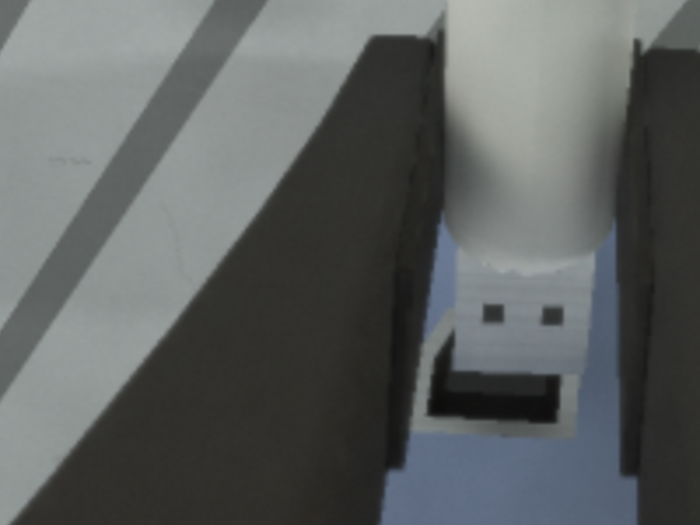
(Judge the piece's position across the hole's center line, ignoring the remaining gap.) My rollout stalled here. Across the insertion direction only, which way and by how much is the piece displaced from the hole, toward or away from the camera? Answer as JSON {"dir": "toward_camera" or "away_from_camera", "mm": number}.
{"dir": "toward_camera", "mm": 2}

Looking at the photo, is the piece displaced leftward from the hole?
No
